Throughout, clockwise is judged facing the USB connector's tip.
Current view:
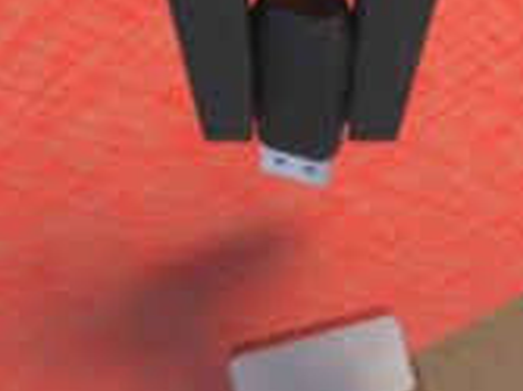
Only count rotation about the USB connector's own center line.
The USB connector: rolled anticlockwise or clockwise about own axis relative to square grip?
Anticlockwise

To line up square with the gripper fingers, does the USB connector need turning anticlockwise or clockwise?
Clockwise
